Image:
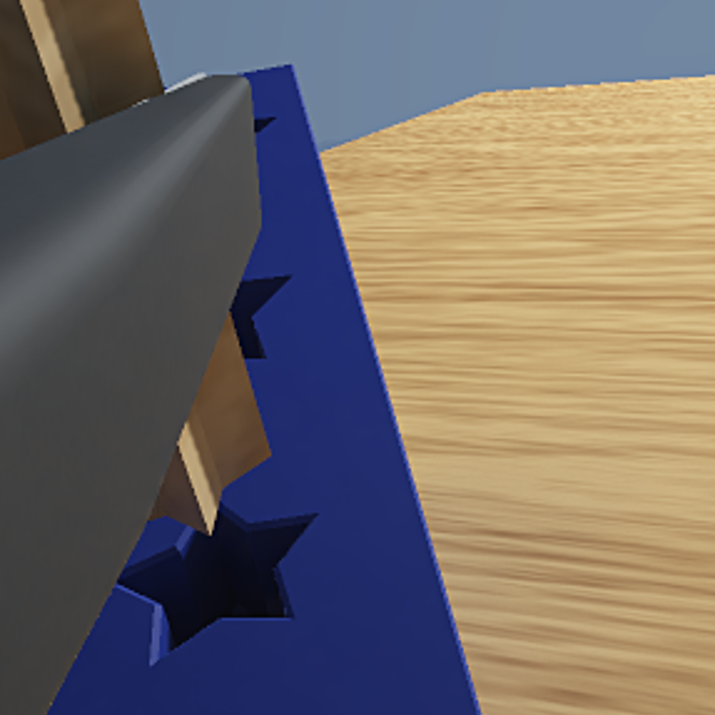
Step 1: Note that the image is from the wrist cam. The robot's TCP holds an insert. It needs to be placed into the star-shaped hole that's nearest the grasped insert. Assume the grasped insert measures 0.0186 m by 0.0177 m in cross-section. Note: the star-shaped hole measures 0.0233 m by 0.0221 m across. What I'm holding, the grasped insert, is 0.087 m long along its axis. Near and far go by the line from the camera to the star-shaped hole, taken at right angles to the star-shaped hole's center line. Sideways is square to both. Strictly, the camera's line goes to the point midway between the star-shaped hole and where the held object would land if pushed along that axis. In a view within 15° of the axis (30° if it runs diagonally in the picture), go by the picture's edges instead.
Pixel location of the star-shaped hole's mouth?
(215, 570)

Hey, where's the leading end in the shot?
(182, 475)

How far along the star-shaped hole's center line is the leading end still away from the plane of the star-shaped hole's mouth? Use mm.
18 mm

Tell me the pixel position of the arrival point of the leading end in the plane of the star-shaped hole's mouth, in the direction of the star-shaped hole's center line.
(214, 582)

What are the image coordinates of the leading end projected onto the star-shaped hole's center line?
(184, 464)

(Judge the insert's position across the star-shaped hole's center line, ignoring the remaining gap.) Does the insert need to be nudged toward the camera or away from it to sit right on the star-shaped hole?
Away from it

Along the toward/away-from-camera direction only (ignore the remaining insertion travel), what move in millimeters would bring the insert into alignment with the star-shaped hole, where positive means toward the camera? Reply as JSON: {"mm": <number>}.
{"mm": -2}

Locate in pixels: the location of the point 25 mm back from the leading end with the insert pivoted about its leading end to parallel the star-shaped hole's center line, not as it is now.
(131, 305)

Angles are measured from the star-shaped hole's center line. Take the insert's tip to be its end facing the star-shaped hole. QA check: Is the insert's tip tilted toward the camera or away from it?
The tip is tilted 6° away from the camera.

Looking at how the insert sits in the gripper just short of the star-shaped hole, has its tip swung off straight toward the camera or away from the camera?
Its tip has swung 6° away from the camera.

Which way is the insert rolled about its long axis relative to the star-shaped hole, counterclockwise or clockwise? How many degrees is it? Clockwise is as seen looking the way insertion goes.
23 degrees clockwise

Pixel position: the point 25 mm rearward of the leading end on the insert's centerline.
(127, 321)
